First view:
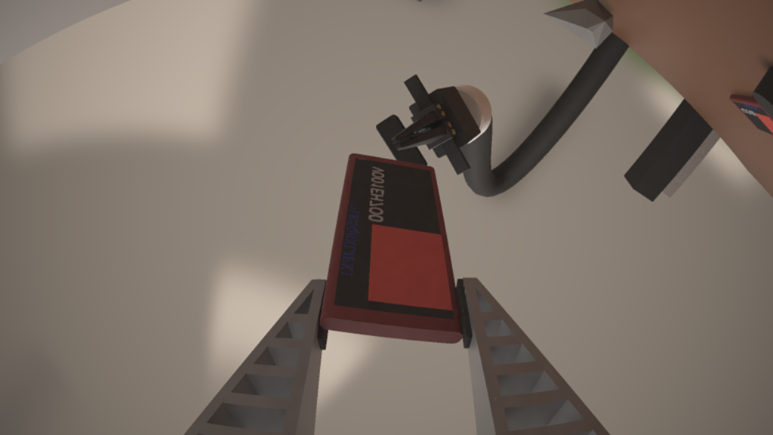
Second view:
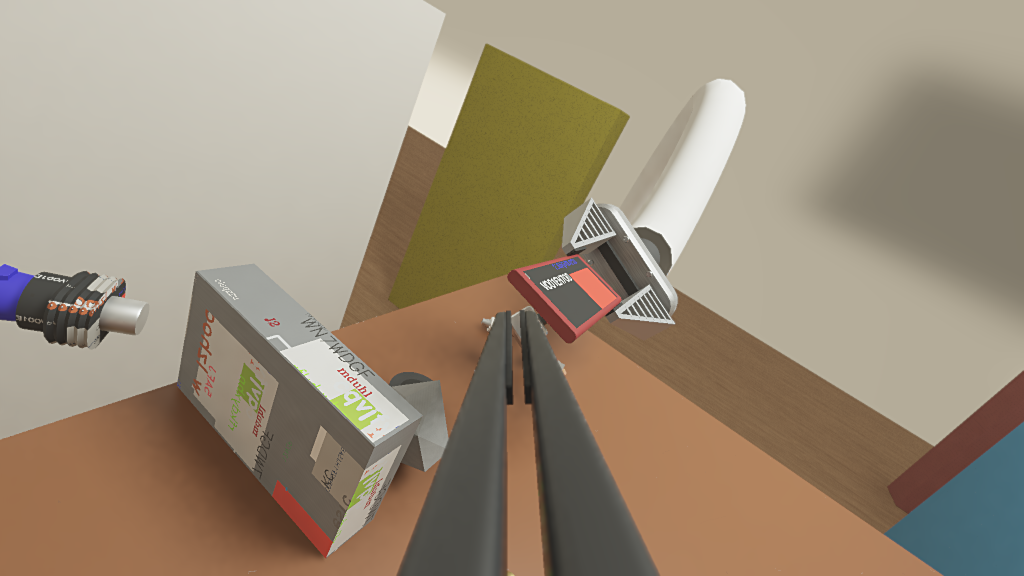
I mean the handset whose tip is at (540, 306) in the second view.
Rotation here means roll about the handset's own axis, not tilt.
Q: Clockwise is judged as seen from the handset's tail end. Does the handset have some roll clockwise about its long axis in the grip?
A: yes
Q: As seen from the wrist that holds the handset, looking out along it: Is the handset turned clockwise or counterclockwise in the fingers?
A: clockwise
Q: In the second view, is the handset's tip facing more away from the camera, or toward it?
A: toward
